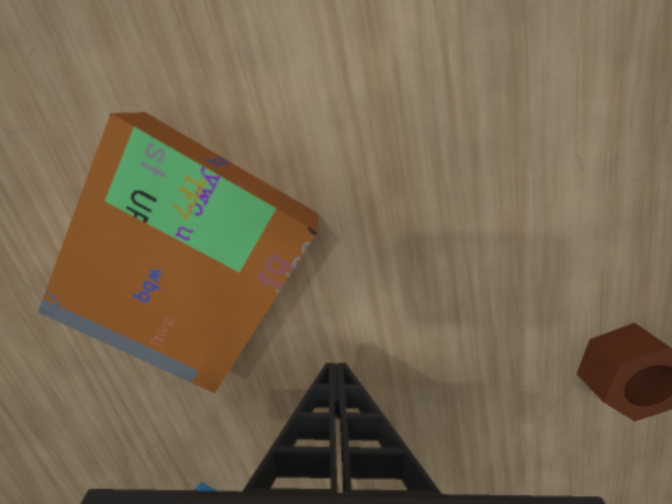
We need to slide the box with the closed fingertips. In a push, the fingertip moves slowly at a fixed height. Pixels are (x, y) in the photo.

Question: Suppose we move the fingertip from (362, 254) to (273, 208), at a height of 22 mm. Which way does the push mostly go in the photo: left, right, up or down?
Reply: left

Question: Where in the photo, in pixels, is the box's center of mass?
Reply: (182, 261)

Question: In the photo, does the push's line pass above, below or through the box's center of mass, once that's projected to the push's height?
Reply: Above it

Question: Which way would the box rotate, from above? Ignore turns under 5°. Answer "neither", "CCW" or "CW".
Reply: CCW
